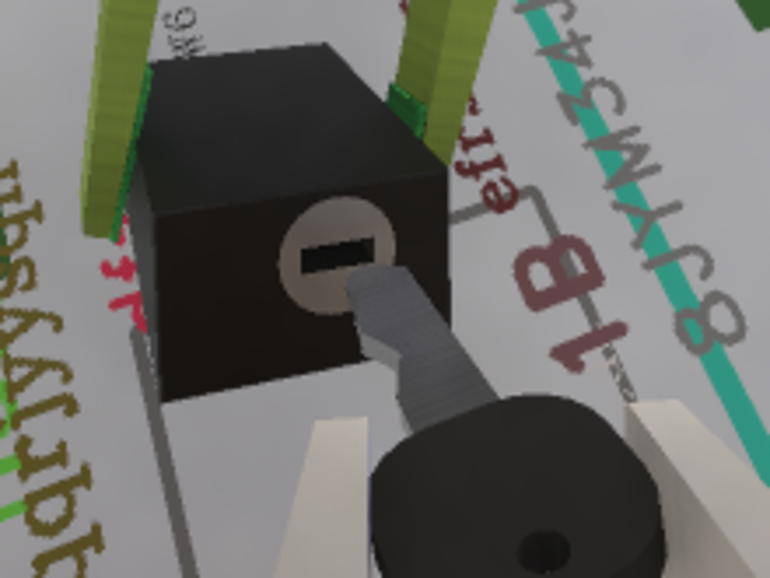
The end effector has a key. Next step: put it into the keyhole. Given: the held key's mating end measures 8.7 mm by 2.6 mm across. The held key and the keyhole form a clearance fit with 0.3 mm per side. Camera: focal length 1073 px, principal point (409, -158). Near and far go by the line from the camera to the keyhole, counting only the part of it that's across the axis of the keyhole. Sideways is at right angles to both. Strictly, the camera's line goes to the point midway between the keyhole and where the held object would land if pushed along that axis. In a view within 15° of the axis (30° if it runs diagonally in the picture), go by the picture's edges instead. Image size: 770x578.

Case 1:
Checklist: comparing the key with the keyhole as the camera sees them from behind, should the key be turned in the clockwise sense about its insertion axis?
Yes
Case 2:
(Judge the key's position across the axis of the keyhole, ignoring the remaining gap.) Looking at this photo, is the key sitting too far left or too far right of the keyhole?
It's sitting too far right.
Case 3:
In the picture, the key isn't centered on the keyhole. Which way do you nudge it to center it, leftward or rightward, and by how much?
Leftward, 1.3 mm
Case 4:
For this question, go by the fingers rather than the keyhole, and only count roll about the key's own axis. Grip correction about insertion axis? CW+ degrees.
+9°
